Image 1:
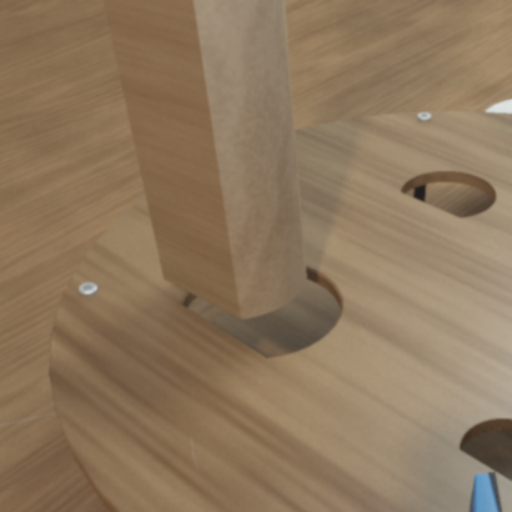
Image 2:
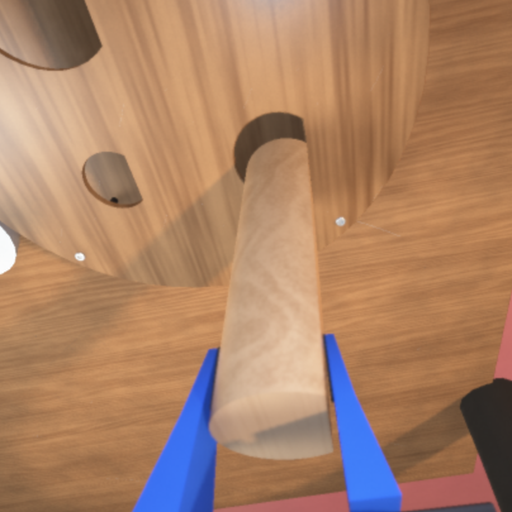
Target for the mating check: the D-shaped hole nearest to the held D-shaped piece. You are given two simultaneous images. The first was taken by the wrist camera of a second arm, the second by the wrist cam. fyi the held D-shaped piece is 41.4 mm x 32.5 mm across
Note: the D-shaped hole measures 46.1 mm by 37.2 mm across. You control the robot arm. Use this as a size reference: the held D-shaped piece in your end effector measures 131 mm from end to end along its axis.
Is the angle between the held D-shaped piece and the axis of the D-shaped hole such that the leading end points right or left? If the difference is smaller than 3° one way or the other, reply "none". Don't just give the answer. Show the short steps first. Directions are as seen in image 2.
Leading end at (287, 176)
50 mm back along its center line: (286, 238)
If it were straight, that would be at (291, 230)
The difference has a component of 4.6 px left
At about 2.4 px/mm, that's 4.6 / 2.4 = 1.9 mm
Its rear end leans asin(1.9 / 50) = 2° that way, so its leading end points right
Final answer: none
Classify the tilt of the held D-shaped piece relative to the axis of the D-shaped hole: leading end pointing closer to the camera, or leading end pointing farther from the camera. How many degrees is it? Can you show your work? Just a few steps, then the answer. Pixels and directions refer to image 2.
Leading end at (287, 176)
50 mm back along its center line: (286, 238)
If it were straight, that would be at (291, 230)
The difference has a component of 7.9 px farther from the camera
At about 1.98 px/mm, that's 7.9 / 1.98 = 4.0 mm
Its rear end leans asin(4.0 / 50) = 5° that way, so its leading end points closer to the camera
Final answer: closer, 5°
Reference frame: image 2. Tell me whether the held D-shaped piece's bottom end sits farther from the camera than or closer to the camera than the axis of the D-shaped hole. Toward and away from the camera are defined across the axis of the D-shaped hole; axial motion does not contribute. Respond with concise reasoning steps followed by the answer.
Image 2: leading end at (287, 176), D-shaped hole at (279, 158)
Image 1: leading end at (233, 281), D-shaped hole at (260, 306)
Let g be the gap along the axis, d the offset away from image 2's camera, and s the offset to the right in image 2
s ≈ 3.4 mm
In image 2 it looks 8.9 mm out along the axis: 0.4 g + 0.92 d - 0.02 s = 8.9
In image 1 it looks 7.4 mm out along the axis: 0.82 g + 0.48 d - 0.32 s = 7.4
Solving: g = 6.2 mm, d = 7.0 mm
Final answer: farther
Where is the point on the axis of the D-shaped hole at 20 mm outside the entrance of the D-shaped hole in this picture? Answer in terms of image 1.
(253, 243)
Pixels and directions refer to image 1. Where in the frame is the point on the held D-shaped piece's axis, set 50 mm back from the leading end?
(204, 92)
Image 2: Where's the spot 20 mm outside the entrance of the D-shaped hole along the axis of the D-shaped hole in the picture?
(280, 176)
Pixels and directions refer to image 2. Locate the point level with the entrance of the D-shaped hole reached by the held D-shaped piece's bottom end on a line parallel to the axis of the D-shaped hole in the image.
(286, 171)
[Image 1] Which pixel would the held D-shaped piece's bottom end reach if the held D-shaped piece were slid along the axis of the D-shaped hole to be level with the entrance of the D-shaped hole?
(236, 300)
